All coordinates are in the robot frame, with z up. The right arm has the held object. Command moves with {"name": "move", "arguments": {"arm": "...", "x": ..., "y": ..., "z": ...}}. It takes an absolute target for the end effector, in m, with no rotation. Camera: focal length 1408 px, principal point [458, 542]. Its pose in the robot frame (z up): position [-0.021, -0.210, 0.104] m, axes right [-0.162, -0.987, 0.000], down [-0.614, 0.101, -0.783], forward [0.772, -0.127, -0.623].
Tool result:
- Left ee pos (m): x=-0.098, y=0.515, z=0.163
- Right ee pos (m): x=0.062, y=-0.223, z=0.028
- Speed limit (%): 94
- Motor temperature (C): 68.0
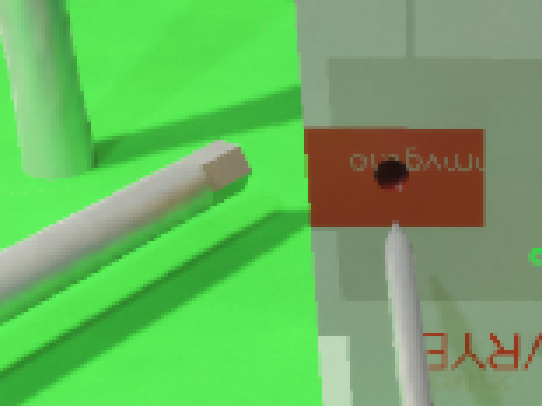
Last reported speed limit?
94%
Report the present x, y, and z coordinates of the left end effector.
x=-0.098, y=0.515, z=0.163
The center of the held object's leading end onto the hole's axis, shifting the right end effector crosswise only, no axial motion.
{"name": "move", "arguments": {"arm": "right", "x": 0.062, "y": -0.222, "z": 0.030}}
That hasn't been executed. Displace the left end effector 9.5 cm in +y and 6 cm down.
{"name": "move", "arguments": {"arm": "left", "x": -0.098, "y": 0.610, "z": 0.103}}
